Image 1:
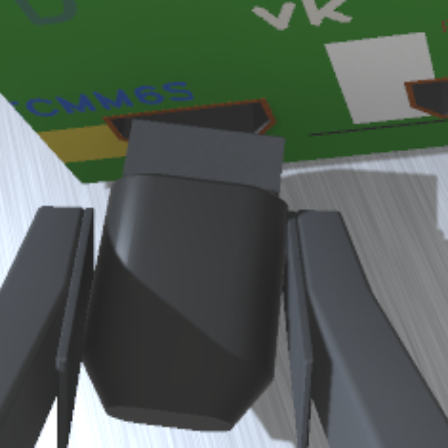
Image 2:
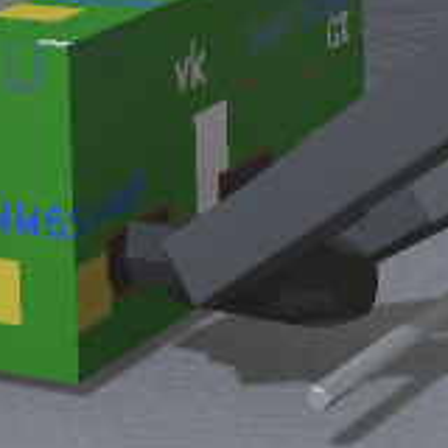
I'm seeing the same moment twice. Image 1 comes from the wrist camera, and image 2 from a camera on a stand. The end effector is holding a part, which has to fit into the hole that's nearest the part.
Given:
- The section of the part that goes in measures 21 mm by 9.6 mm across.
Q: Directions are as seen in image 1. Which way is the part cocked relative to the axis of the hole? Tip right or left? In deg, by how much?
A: right, 6°
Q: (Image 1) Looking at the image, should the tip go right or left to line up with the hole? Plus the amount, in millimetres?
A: left, 2.1 mm
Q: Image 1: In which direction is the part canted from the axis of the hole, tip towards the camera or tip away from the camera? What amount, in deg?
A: towards, 1°
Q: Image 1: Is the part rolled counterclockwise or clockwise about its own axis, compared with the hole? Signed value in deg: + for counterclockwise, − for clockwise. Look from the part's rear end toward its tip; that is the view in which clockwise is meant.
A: -17
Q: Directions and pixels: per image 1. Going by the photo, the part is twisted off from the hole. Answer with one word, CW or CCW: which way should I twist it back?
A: CCW
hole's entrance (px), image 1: (194,126)
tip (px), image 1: (208,141)
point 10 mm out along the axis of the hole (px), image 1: (192,193)
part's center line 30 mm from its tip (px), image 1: (176,364)
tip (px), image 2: (158,252)
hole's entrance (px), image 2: (139,253)
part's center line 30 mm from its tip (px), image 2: (318,279)
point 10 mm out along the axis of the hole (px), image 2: (194,261)
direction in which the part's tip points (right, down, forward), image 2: [-0.76, -0.04, 0.64]
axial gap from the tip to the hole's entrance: 2.5 mm
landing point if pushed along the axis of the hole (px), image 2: (145,250)
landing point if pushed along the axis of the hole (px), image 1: (208,125)
